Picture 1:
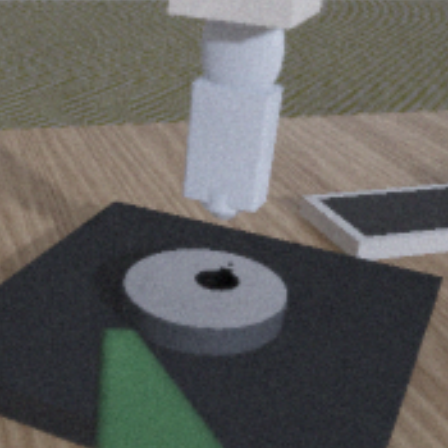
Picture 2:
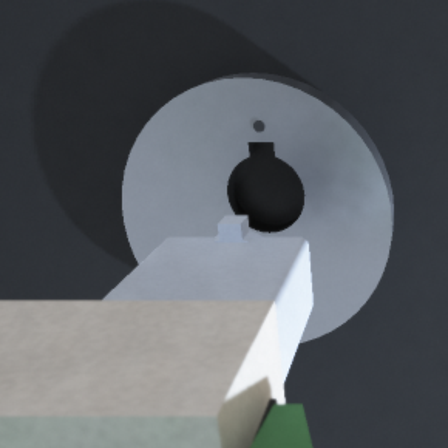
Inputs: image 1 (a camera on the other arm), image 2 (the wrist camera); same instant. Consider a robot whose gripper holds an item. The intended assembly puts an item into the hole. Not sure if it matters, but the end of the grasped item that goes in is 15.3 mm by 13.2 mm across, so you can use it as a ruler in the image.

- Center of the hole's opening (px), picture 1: [217, 280]
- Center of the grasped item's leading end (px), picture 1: [222, 215]
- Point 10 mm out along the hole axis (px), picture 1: [220, 251]
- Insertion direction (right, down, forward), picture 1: [-0.03, 0.84, 0.55]
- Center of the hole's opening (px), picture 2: [266, 194]
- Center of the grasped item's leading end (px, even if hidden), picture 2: [247, 263]
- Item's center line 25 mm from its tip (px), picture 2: [209, 320]
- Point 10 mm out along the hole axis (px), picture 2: [255, 207]
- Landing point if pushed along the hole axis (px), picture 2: [273, 224]
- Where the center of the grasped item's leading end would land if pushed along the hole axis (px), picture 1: [213, 288]

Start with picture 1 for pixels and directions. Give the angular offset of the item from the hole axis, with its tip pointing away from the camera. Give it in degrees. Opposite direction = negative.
0.0

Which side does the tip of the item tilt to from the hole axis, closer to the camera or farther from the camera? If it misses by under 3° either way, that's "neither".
neither

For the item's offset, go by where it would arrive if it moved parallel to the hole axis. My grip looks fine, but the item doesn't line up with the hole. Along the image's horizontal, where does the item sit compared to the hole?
To the left of it.

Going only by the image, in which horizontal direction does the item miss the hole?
Leftward

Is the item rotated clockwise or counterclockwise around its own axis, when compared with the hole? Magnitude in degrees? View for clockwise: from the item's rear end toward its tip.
0.0°

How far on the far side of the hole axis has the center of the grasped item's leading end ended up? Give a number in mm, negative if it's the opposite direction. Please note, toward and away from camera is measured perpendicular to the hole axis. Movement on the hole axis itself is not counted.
-6
